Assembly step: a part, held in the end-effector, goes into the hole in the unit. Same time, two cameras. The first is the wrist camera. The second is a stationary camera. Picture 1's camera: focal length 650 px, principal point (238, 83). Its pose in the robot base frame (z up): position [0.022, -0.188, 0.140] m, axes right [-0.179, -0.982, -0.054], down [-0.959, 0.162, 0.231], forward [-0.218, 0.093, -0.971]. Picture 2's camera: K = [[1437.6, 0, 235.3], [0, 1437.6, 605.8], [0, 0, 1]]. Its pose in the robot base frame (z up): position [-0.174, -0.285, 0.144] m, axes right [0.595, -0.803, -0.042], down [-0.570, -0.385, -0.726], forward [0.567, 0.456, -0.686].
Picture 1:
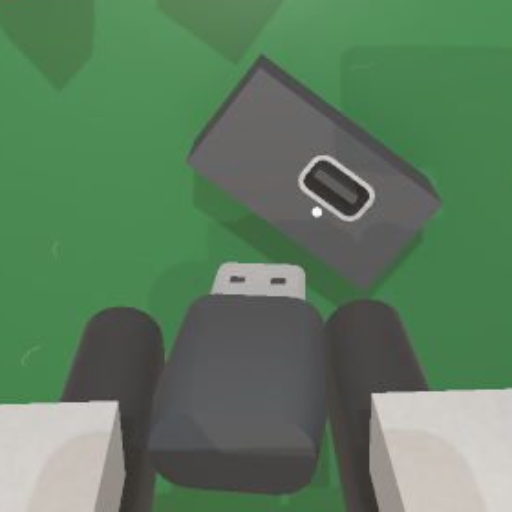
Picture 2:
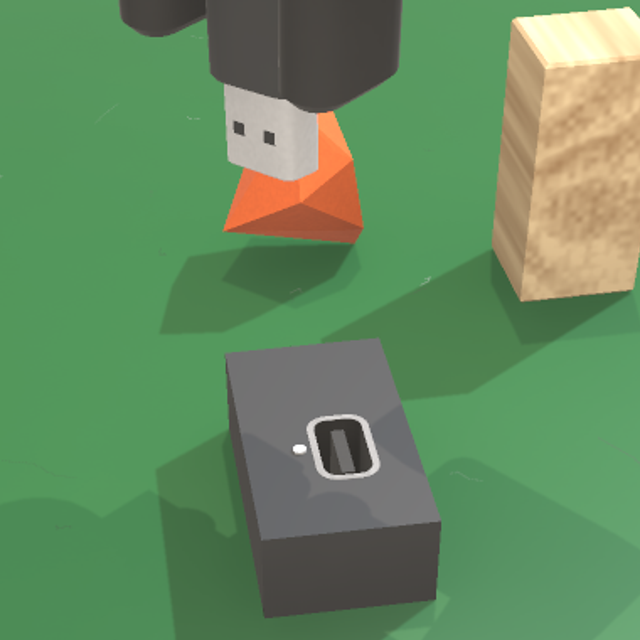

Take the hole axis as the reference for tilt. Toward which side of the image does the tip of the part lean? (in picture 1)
Right

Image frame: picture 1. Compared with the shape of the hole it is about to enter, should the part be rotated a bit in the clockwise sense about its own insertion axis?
Yes

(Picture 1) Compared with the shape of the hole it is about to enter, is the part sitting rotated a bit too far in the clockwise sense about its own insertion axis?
No

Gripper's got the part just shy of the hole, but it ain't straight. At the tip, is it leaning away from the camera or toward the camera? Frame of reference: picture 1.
Away

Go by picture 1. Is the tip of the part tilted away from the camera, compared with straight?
Yes

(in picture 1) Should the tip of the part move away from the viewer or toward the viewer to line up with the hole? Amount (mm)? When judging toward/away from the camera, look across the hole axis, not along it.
2.7 mm away

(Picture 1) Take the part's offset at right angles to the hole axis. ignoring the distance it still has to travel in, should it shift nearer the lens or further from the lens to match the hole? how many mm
further from the lens, 2.7 mm
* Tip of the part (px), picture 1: (261, 283)
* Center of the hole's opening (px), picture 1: (336, 188)
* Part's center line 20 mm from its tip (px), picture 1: (246, 367)
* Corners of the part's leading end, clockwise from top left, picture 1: (217, 261), (305, 264), (305, 306), (218, 302)
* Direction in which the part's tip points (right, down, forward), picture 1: [0.12, -0.18, 0.98]
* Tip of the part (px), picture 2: (272, 164)
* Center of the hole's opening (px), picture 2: (342, 446)
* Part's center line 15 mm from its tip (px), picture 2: (268, 51)
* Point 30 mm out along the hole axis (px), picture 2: (344, 265)
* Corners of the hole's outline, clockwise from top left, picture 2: (311, 422), (359, 417), (375, 471), (325, 476)
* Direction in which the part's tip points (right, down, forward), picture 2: [0.05, 0.78, 0.62]
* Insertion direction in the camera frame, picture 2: [0.04, 0.73, 0.69]
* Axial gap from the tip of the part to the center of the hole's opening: 39.1 mm
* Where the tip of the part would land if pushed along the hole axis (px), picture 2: (278, 403)
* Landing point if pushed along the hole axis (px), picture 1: (265, 182)

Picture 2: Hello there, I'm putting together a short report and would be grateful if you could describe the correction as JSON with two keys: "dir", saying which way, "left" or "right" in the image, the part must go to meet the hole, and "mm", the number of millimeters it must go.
{"dir": "right", "mm": 9.5}

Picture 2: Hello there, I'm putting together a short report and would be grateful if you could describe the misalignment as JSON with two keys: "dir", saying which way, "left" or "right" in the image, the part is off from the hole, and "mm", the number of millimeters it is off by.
{"dir": "left", "mm": 9.5}
